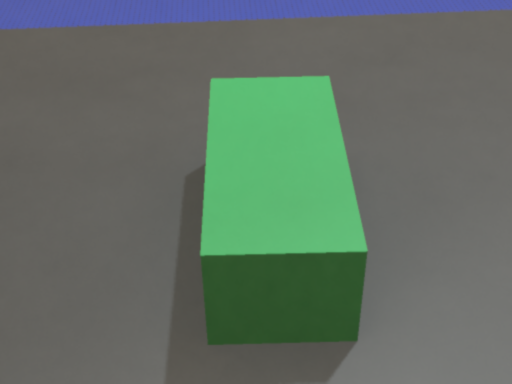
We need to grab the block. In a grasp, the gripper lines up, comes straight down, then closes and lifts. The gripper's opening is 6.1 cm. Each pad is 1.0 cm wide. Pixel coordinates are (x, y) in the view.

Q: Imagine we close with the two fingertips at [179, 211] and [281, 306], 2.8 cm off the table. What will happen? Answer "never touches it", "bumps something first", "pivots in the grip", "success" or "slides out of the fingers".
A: slides out of the fingers
